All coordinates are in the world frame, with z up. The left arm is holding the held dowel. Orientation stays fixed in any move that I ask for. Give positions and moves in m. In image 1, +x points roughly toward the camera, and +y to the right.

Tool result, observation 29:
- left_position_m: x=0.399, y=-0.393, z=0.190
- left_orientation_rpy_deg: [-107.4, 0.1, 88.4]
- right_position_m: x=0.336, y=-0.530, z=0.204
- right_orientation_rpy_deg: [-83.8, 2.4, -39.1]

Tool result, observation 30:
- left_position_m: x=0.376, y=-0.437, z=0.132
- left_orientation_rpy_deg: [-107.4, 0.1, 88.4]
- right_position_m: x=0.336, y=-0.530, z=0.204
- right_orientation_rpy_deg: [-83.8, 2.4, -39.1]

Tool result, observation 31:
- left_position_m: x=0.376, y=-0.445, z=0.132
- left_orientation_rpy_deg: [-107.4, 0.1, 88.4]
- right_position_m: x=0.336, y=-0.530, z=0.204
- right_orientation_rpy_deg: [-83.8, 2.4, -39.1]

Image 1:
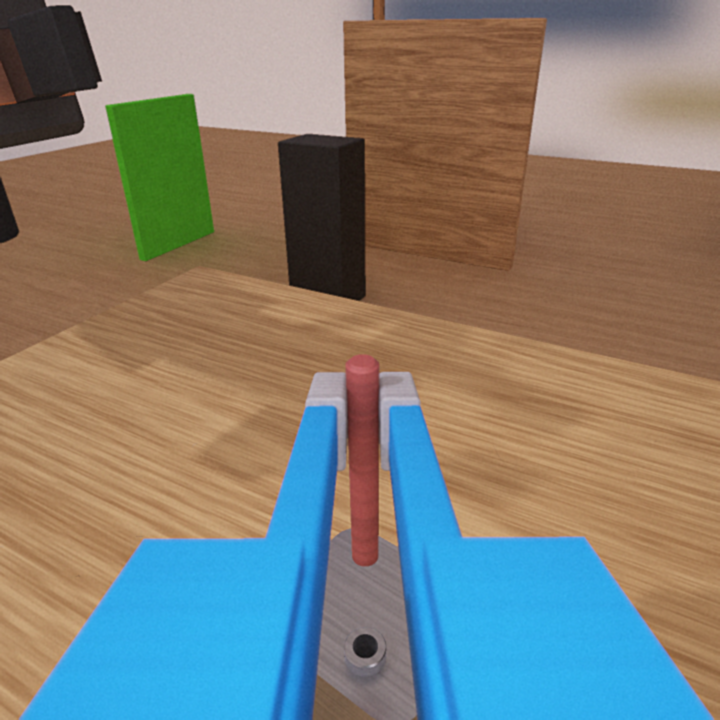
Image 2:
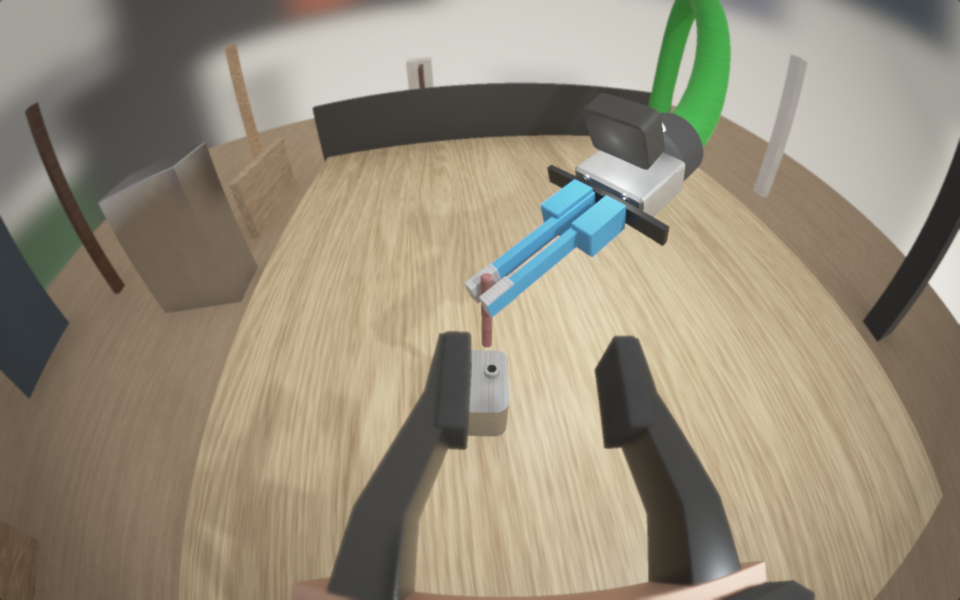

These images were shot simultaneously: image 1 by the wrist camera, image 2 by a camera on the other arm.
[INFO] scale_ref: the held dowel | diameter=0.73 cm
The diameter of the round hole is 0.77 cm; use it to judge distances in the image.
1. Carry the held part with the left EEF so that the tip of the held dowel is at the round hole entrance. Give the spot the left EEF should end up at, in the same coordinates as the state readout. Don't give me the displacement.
x=0.380, y=-0.445, z=0.098
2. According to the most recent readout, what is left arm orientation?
[-107.4, 0.1, 88.4]
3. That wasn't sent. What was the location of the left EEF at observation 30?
x=0.376, y=-0.437, z=0.132
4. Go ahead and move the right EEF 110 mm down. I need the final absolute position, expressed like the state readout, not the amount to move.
x=0.336, y=-0.530, z=0.094
